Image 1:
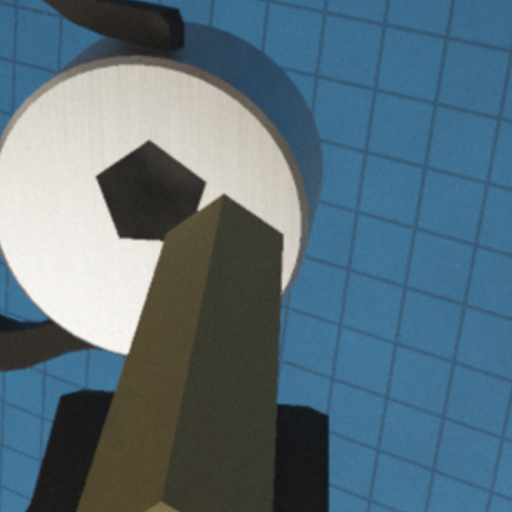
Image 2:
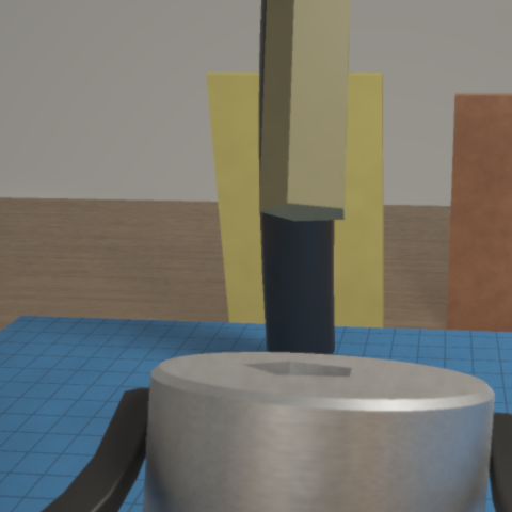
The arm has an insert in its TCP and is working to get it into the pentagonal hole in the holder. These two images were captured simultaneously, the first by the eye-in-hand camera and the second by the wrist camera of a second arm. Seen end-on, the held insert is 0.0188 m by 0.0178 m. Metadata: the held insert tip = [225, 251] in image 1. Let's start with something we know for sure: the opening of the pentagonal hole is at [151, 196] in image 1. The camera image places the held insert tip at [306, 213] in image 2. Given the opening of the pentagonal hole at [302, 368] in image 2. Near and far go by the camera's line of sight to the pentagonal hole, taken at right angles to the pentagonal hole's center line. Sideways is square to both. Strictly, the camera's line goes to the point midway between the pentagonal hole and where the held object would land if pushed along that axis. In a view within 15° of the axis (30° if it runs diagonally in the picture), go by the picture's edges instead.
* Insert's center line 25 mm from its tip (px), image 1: [214, 316]
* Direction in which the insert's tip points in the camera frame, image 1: [0.02, -0.35, 0.94]
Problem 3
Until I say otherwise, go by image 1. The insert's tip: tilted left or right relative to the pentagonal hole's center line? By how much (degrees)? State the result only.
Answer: 4° left
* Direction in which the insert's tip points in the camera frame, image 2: [-0.03, 1.00, -0.07]
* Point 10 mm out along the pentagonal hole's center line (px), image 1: [138, 216]
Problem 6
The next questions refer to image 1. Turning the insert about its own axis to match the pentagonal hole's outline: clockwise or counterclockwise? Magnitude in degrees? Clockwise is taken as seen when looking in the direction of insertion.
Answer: 1° clockwise
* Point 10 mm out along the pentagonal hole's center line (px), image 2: [305, 314]
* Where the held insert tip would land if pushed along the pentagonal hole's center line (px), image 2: [296, 356]
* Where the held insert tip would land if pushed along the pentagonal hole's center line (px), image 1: [253, 186]
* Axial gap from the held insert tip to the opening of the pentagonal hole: 30.5 mm
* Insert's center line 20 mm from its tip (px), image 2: [309, 119]
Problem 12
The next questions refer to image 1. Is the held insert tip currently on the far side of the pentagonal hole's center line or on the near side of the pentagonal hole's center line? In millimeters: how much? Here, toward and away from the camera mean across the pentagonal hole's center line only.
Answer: 11.5 mm to the near side
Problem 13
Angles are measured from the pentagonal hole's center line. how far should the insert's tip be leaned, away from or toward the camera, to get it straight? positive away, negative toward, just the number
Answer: -5°
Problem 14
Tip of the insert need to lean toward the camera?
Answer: Yes
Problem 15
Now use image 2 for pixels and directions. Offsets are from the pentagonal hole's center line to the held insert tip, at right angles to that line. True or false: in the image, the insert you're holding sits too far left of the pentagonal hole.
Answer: True
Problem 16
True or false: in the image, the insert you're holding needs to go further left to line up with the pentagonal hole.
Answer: False
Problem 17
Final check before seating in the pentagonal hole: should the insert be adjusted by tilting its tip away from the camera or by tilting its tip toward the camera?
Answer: It should be adjusted by tilting its tip 6° away from the camera.
